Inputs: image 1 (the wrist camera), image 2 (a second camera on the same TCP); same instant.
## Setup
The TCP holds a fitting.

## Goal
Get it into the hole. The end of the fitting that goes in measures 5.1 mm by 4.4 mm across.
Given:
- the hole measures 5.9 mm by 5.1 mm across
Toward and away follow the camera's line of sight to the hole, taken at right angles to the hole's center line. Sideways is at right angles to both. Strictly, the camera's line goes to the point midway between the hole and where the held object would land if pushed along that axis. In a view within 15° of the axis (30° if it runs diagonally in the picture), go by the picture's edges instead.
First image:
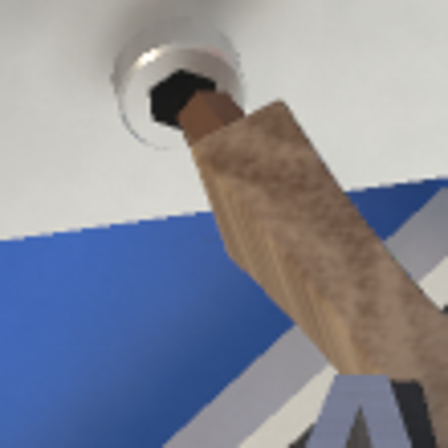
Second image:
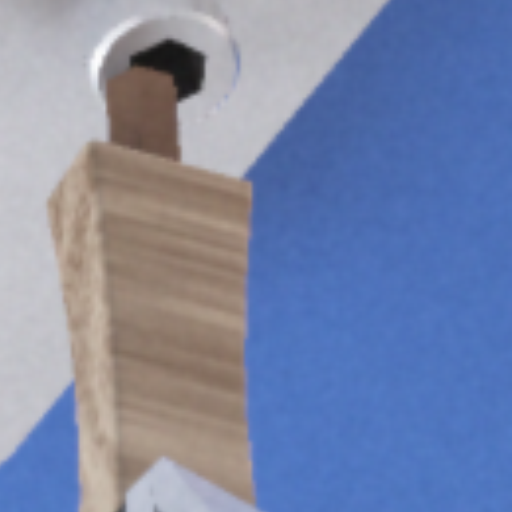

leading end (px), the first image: (205, 115)
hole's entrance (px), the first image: (183, 100)
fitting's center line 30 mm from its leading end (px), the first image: (399, 357)
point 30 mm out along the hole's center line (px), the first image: (253, 373)
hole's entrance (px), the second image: (166, 73)
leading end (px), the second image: (141, 89)
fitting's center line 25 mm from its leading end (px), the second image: (160, 408)
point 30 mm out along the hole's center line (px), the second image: (274, 384)
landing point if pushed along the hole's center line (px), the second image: (139, 83)
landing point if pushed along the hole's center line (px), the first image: (204, 110)
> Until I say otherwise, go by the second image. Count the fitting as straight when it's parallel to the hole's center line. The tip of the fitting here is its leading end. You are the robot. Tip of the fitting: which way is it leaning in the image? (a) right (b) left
a
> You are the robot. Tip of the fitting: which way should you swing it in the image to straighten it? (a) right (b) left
b
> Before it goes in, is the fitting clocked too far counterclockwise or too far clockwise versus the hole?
counterclockwise
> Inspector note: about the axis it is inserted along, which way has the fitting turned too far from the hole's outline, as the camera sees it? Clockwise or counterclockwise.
counterclockwise
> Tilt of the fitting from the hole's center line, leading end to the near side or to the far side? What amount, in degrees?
near side, 11°
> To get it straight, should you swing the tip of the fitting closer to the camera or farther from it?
farther
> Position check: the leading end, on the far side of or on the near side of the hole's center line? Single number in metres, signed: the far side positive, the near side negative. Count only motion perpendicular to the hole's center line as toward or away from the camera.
0.0001
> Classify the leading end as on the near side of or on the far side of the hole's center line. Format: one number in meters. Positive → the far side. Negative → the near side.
0.0001
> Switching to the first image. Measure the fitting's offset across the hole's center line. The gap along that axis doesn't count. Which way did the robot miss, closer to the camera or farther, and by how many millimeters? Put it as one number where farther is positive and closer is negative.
+1.4 mm
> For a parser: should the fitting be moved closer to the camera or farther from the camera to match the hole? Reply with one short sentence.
It should be moved closer to the camera.
